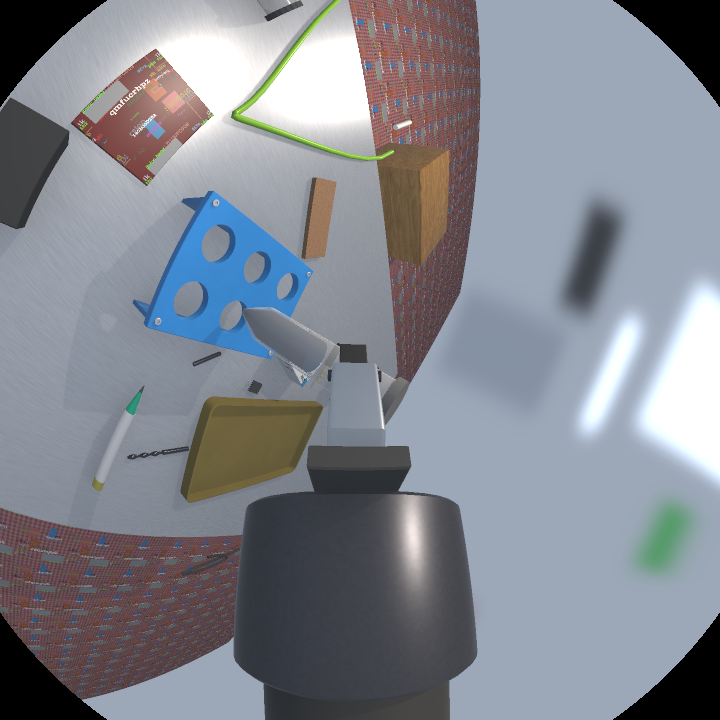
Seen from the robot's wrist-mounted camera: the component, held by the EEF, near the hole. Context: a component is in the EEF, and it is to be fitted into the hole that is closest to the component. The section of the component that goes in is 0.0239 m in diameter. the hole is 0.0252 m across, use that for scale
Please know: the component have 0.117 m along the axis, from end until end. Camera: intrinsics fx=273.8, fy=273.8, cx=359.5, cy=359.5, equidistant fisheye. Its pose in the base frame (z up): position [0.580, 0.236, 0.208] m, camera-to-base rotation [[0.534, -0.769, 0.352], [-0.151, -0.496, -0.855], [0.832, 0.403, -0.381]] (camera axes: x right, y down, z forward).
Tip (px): (245, 311)
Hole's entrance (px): (234, 317)
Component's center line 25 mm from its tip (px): (269, 327)
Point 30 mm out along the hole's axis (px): (259, 331)
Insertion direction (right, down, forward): [-0.83, -0.40, 0.38]
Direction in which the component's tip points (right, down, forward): [-0.82, -0.48, 0.32]
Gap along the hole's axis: 11 mm
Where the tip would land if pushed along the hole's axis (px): (236, 307)
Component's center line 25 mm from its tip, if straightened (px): (268, 323)
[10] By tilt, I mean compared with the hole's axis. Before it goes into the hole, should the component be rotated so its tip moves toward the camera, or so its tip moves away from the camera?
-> It should be rotated so its tip moves away from the camera.
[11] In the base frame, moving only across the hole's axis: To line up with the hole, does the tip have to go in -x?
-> Yes
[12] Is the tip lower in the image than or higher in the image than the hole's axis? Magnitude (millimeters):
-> 7 mm higher
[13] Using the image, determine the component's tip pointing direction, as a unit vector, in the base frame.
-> [0.05, 0.09, -0.99]
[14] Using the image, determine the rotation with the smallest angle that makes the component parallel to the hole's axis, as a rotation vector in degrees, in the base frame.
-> [-5, 3, 0]
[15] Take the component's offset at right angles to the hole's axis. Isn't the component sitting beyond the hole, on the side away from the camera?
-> No
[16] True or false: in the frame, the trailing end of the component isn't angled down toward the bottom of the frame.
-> False
